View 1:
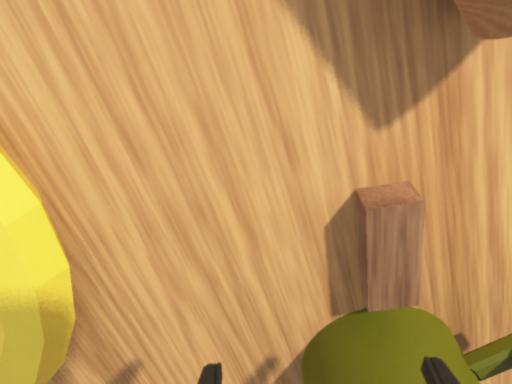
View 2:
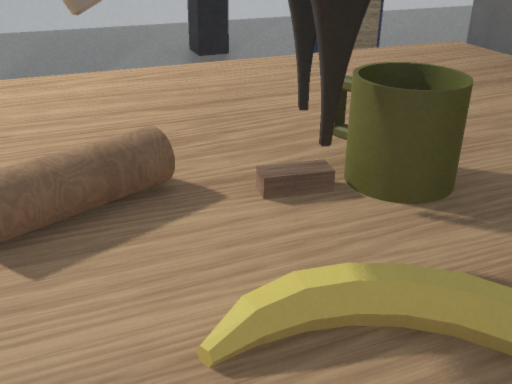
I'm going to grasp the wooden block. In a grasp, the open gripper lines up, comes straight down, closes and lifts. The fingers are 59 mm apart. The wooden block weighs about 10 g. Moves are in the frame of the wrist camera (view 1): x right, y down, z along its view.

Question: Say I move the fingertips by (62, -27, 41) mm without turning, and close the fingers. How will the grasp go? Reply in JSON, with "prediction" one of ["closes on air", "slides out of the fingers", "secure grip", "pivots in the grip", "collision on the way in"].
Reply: {"prediction": "collision on the way in"}
